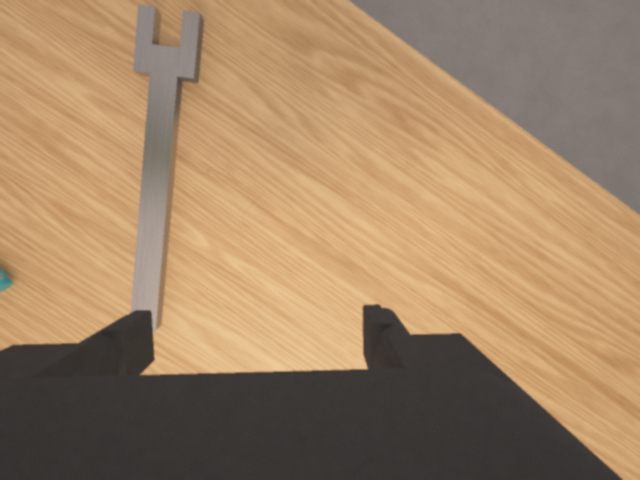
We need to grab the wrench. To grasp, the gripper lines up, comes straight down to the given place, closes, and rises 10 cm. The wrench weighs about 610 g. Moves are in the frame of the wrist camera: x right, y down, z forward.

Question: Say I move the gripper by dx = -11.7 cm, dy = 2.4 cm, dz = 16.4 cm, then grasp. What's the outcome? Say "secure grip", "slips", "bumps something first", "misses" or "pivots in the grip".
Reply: pivots in the grip

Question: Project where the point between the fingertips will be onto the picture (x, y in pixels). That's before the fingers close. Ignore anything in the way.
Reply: [148, 314]

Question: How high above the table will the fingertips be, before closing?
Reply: 0.7 cm

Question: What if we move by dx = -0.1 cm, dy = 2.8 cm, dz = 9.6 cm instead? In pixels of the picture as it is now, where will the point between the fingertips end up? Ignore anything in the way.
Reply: [279, 341]

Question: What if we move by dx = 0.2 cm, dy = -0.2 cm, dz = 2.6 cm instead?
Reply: [270, 316]
